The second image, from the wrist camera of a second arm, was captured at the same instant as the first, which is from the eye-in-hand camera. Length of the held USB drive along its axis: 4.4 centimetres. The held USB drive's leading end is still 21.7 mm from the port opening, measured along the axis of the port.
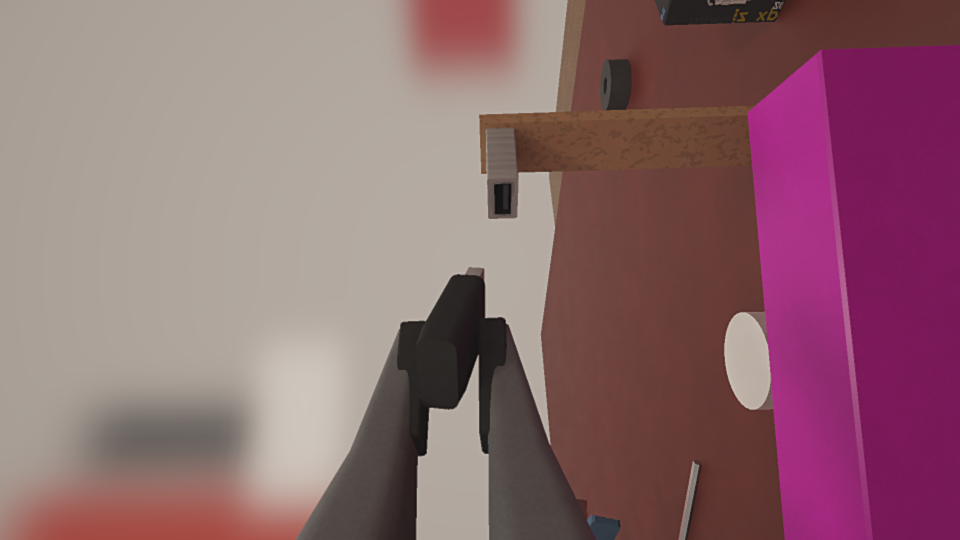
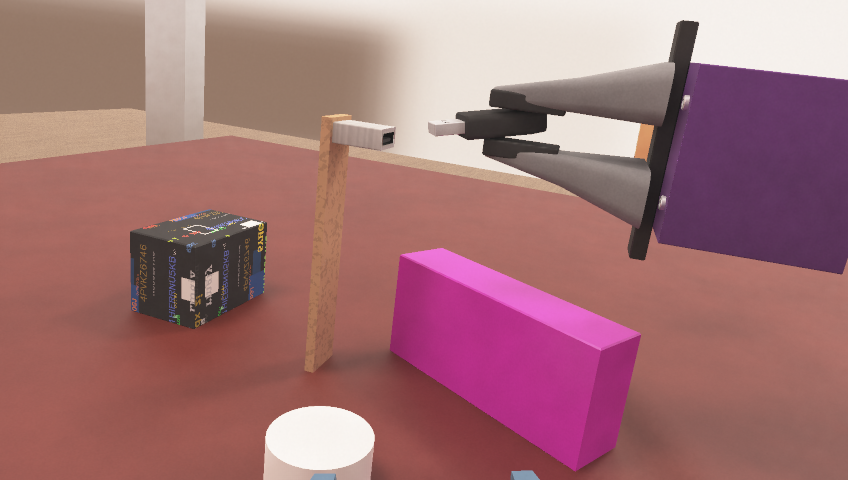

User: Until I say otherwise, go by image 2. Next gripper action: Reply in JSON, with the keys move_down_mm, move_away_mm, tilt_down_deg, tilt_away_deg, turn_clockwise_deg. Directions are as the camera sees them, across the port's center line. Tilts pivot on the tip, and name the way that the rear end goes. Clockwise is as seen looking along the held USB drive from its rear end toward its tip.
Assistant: {"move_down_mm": 6.4, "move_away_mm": 13.1, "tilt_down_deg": 14, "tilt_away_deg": -29, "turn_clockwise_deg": 2}

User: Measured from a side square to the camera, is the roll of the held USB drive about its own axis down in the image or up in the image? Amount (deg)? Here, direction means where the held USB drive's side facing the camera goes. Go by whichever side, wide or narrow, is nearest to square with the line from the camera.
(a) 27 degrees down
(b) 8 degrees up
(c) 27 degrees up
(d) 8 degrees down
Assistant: d

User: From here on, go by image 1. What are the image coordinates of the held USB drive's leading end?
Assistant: [476, 286]

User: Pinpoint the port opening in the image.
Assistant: [502, 199]

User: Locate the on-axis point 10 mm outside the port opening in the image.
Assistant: [504, 225]

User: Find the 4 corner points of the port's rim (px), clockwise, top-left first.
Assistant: [494, 183], [511, 183], [510, 213], [494, 214]

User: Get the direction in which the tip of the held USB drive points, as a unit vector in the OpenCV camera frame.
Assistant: [0.18, -0.39, 0.90]

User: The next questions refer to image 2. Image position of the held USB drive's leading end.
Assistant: [431, 128]

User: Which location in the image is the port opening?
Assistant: [388, 138]

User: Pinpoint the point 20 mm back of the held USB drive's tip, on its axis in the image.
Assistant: [481, 124]

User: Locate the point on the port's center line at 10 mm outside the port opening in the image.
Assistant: [410, 142]

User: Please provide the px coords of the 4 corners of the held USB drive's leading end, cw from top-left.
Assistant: [427, 121], [434, 124], [435, 136], [428, 132]

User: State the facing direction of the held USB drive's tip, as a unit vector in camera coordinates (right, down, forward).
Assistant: [-0.98, 0.12, -0.18]

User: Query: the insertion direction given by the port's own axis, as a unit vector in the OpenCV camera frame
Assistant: [-0.95, -0.19, 0.26]

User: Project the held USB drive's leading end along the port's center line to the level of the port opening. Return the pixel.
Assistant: [379, 120]

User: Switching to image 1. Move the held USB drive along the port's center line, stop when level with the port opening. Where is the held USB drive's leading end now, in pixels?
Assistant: [476, 228]
